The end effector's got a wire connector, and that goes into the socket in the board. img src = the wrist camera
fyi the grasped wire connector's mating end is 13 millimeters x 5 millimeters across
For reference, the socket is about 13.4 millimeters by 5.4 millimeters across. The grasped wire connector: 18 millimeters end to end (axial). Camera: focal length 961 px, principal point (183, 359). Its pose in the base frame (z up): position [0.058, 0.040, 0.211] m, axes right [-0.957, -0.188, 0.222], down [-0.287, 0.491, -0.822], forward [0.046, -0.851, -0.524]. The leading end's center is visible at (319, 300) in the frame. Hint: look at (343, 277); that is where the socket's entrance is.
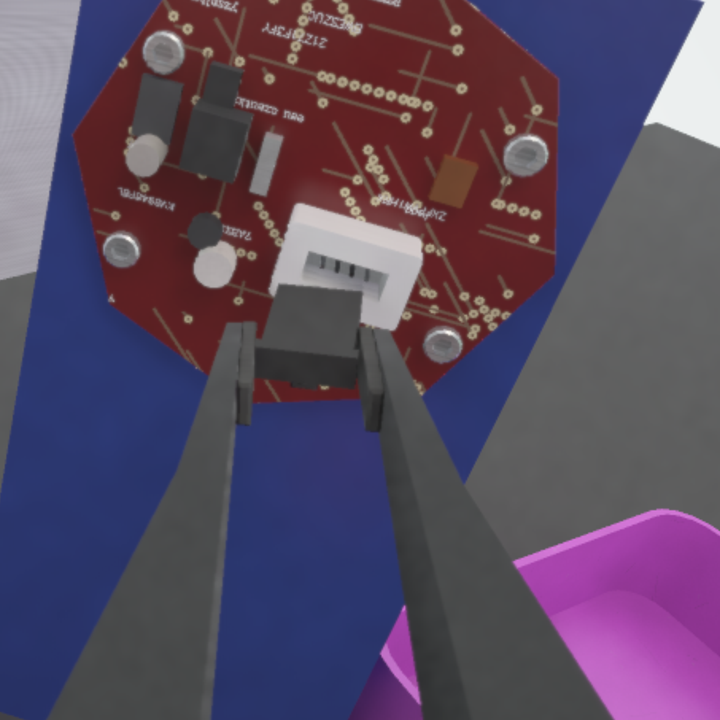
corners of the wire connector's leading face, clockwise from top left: (278, 282), (363, 290), (360, 317), (277, 309)
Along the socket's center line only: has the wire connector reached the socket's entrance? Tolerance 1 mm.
no
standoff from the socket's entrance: 8.0 mm
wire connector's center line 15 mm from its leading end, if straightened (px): (312, 346)
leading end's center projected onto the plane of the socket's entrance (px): (323, 278)
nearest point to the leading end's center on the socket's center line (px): (341, 298)
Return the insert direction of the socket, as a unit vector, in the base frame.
[0.00, -1.00, 0.00]
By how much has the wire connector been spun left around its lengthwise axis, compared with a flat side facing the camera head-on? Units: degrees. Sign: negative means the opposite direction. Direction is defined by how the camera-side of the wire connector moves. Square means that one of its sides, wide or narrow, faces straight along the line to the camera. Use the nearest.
8
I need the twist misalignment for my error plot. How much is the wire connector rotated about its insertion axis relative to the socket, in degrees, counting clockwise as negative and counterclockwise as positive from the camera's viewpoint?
14°
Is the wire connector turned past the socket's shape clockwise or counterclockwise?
counterclockwise
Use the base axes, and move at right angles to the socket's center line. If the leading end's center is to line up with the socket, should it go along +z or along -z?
+z
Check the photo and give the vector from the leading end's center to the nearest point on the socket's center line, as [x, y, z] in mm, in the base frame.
[-3.1, 0.0, 1.2]
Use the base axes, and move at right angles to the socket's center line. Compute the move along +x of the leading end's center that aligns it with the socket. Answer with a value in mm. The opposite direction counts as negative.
-3.1
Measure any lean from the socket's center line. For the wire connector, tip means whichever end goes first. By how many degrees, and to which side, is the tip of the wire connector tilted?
2° to the right
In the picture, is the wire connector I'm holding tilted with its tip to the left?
No
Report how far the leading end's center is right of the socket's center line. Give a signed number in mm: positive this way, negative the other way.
-3.3
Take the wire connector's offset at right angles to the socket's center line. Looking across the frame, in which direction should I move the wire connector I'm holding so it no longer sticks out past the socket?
To the right.
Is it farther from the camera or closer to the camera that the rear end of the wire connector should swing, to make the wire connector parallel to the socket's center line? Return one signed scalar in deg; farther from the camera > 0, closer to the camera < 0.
-6
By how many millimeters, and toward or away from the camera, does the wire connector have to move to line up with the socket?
0.6 mm toward the camera.
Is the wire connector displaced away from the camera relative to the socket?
Yes
